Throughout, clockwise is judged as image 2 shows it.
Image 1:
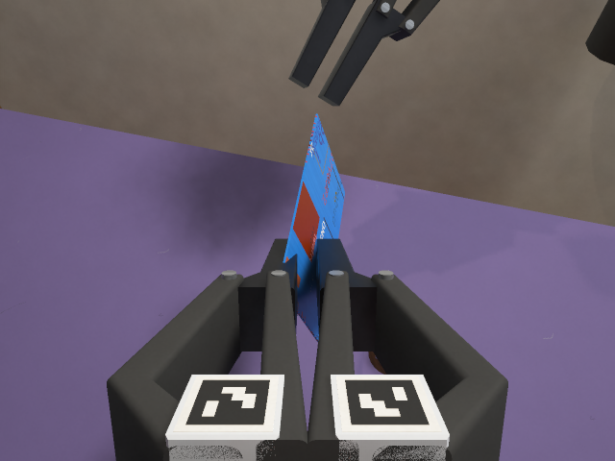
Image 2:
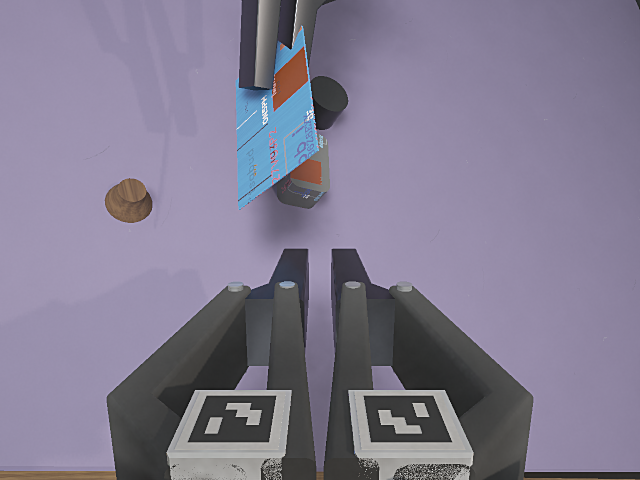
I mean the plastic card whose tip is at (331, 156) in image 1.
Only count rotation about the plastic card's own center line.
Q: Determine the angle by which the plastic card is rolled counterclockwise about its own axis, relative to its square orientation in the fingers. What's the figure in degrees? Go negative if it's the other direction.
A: -17.0

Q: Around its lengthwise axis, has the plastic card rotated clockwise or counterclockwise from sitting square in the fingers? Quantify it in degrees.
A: Clockwise, 17.0°
